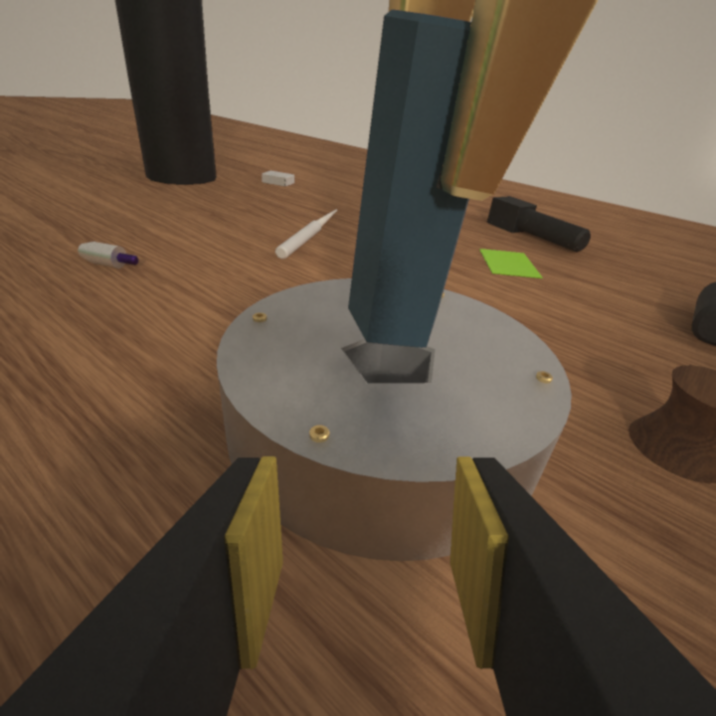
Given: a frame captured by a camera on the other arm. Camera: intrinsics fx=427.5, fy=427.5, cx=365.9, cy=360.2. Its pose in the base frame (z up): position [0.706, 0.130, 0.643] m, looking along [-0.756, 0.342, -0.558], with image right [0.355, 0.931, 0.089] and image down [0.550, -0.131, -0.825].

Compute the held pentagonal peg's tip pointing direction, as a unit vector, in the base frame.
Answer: [-0.10, -0.01, -1.00]
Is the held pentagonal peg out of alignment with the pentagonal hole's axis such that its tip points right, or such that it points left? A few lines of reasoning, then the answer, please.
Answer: Tip at [392, 324]
50 mm back along its center line: [430, 141]
If it were straight, that would be at [419, 137]
The difference has a component of 11.5 px right
At about 4.37 px/mm, that's 11.5 / 4.37 = 2.6 mm
Its tail end leans asin(2.6 / 50) = 3° that way, so its tip points left
Answer: left
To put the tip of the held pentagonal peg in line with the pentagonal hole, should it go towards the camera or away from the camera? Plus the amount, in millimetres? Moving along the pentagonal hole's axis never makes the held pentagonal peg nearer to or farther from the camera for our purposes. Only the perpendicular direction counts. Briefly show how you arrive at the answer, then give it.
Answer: Tip at [392, 324], pentagonal hole at [391, 357]
Gap along the axis ≈ 12.1 mm
Pushed straight in, it lands at [388, 357]
Its miss has a component of 0.8 px towards the camera
Scale that way ≈ 1.74 px/mm
Offset = 0.8 / 1.74 = 0.5 mm
Answer: away, 0.5 mm
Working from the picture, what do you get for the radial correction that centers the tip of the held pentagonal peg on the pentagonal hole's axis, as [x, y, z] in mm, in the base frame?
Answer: [0.1, 1.1, 0.0]
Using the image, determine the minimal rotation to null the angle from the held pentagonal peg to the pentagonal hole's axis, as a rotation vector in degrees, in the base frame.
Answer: [0, -6, 0]
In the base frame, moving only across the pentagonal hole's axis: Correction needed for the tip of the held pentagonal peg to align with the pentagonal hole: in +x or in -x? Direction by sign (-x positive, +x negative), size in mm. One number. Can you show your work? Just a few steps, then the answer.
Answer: Move right ≈ 1.0 mm, along [0.47, 0.88, 0.00]
Move away from the camera ≈ 0.5 mm, along [-0.88, 0.47, 0.00]
x: 1.0 × 0.47 + 0.5 × -0.88 = 0.0 mm
Answer: 0.0
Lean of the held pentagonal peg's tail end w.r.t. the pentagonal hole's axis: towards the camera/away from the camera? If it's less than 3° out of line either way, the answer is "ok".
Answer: towards
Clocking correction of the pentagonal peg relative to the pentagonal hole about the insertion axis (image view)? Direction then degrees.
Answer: CCW 5 deg
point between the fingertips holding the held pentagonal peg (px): [425, 176]
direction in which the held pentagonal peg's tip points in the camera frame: [-0.13, 0.77, 0.63]
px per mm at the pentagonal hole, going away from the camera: 1.7
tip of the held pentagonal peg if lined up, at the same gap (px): [396, 323]
